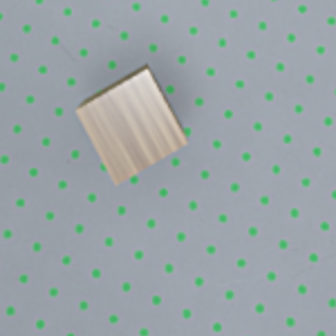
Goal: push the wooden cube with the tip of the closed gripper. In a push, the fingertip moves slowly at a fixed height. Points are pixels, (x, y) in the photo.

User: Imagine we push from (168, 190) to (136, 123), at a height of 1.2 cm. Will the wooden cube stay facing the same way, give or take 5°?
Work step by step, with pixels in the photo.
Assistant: In the photo, it goes mostly up.
The center of mass is at (132, 120).
The push's line passes through the center of mass.
Pushing up, through the center of mass, slides it with almost no turn.
Answer: Yes.
